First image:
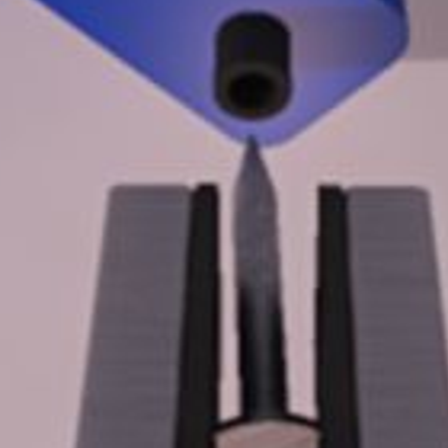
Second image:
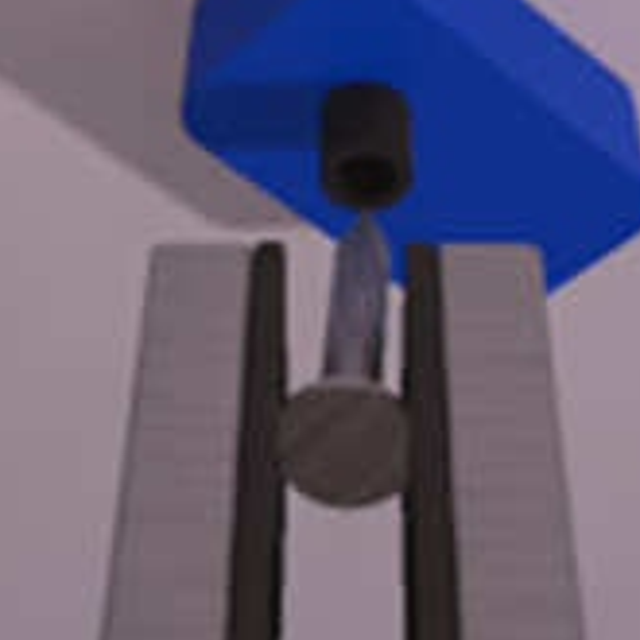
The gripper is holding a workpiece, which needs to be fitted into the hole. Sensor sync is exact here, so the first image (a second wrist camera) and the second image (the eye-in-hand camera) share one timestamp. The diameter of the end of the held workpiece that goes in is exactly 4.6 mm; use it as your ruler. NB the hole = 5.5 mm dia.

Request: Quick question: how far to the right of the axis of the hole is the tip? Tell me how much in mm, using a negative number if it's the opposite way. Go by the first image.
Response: 0.0
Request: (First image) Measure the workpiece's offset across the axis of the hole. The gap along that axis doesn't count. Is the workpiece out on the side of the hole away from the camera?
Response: Yes
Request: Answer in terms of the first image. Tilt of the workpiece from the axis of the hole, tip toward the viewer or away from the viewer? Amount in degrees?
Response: 14° toward
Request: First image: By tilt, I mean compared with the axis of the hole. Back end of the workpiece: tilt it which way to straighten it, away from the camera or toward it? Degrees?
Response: Toward the camera, 14°
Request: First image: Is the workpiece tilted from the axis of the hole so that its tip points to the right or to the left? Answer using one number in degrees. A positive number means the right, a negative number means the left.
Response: -3
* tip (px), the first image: (251, 136)
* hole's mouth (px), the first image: (252, 91)
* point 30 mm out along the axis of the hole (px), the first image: (247, 323)
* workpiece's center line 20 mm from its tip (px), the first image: (260, 321)
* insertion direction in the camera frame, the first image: [0.01, -0.54, 0.84]
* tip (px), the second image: (366, 213)
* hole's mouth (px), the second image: (365, 177)
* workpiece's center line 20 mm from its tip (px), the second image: (354, 350)
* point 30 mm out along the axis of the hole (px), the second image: (367, 460)
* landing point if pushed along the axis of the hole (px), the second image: (365, 168)
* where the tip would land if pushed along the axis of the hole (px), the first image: (252, 99)
